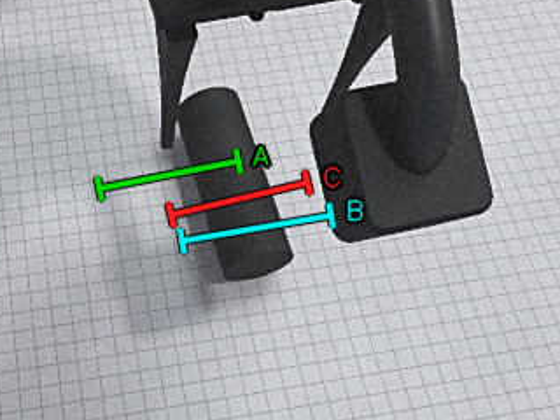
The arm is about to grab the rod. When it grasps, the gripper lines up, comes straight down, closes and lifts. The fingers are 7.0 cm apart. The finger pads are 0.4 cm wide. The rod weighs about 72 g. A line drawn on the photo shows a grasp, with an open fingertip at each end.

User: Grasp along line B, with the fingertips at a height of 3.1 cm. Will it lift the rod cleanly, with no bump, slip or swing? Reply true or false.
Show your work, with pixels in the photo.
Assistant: Open fingertips: [182, 241] and [331, 215]
Way in: clear.
The fingers overlap it by 0.3 cm from their tips.
They meet a corner or a slope.
That's too steep for friction to hold.
Answer: false
